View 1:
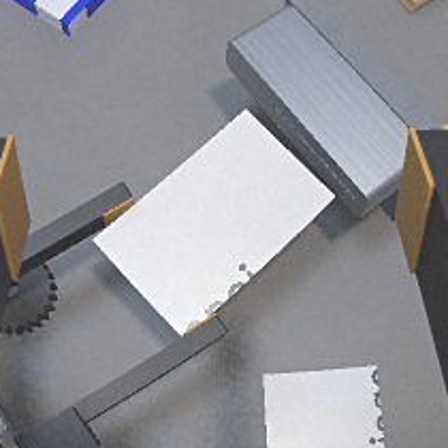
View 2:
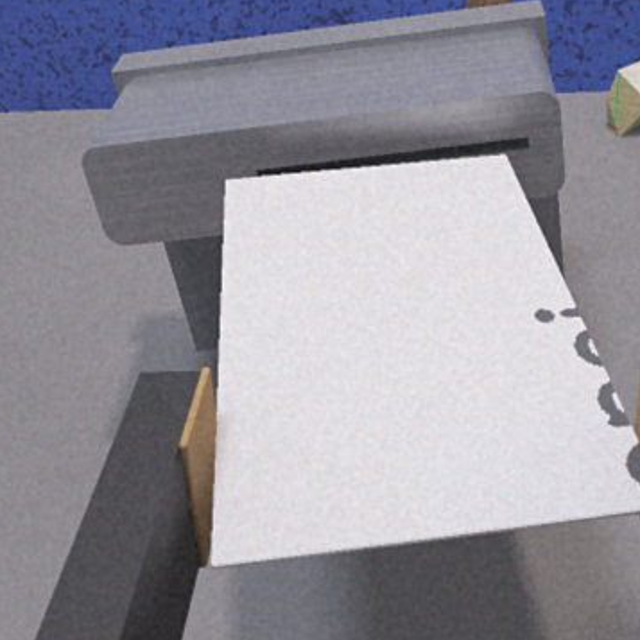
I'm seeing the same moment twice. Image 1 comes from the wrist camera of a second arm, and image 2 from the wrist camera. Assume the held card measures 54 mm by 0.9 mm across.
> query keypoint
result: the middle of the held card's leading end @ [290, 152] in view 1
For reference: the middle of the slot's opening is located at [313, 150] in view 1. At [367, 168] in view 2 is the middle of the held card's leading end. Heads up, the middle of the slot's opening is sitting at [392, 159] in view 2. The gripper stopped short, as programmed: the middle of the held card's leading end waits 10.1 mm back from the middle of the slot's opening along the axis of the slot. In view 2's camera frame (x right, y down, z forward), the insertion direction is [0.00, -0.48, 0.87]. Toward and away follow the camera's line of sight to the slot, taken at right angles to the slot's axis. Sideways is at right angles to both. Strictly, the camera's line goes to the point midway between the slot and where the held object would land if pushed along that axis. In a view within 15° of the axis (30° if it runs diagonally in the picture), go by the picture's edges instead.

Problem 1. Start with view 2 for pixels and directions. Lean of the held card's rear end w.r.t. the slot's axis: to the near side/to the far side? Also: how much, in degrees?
Far side, 1 deg
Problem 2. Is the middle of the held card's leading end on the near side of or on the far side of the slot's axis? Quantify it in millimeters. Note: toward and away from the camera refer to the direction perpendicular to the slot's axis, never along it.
Near side, 3.1 mm
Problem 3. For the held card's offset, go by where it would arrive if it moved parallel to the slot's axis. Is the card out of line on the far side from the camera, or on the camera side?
On the camera side, 3.1 mm.
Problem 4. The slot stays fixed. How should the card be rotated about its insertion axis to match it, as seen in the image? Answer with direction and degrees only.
counterclockwise 6 degrees
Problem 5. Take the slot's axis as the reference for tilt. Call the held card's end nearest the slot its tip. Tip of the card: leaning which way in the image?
Left
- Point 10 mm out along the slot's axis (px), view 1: [295, 163]
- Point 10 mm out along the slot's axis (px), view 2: [391, 184]
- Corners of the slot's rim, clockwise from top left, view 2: [256, 170], [528, 136], [529, 148], [258, 181]
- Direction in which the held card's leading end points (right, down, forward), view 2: [-0.13, -0.50, 0.86]
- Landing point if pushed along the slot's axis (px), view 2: [369, 144]
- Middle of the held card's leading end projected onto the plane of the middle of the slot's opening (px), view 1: [308, 140]
